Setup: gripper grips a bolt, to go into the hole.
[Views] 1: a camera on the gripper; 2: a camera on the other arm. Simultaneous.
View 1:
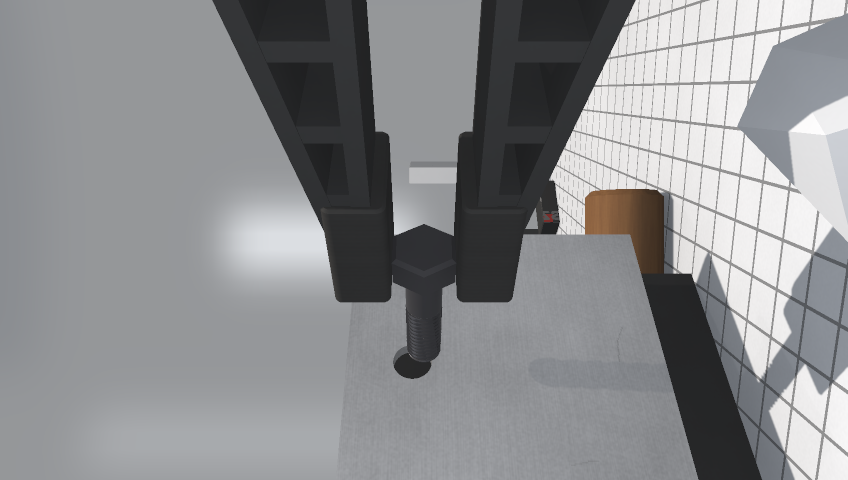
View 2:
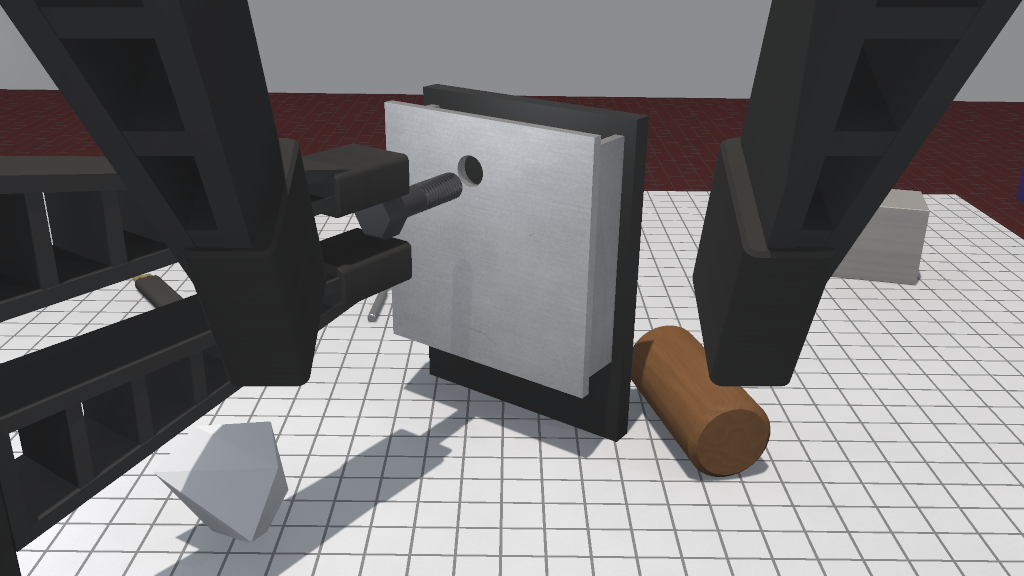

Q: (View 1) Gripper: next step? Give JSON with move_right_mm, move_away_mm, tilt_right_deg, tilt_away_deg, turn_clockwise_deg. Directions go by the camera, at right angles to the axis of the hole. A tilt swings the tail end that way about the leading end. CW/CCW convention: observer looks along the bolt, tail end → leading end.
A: {"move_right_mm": -2.7, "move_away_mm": 1.0, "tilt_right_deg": 0, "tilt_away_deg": -2, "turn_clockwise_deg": 0}
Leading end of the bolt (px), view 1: (423, 348)
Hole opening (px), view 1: (412, 361)
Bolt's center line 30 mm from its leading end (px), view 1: (423, 263)
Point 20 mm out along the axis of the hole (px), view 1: (411, 314)
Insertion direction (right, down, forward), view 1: [0.00, 0.66, 0.75]
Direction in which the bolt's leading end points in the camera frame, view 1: [0.00, 0.69, 0.72]
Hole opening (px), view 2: (470, 171)
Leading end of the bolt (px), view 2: (452, 185)
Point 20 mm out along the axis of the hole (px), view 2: (425, 186)
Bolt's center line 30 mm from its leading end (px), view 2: (384, 210)
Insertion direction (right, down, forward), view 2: [0.59, -0.31, 0.75]
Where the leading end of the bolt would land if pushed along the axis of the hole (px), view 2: (467, 179)
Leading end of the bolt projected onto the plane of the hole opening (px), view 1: (423, 364)
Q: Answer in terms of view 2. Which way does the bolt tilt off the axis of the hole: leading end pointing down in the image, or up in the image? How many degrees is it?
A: Up, 1°
